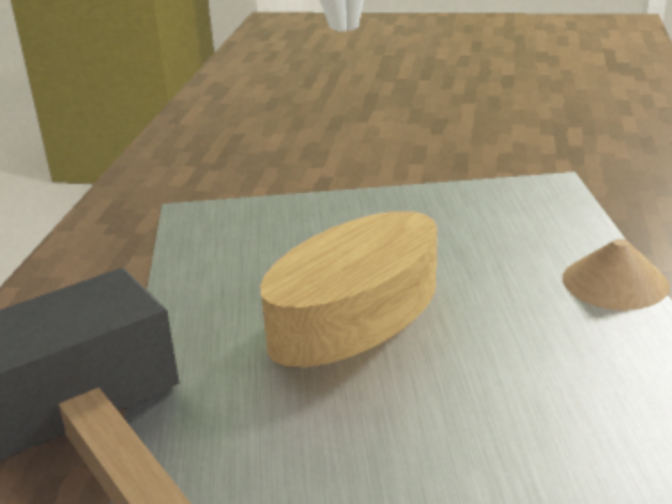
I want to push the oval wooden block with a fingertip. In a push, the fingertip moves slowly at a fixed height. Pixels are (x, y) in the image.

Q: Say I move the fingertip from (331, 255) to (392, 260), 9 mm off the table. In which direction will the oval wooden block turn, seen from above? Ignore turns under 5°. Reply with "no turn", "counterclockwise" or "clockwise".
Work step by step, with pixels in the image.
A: In the image, it goes mostly right.
The center of mass is at (354, 284). Projected to the push's height, it's at (354, 299).
The push's line passes above the center of mass.
Pushing right, above the center of mass, turns it clockwise.
Answer: clockwise
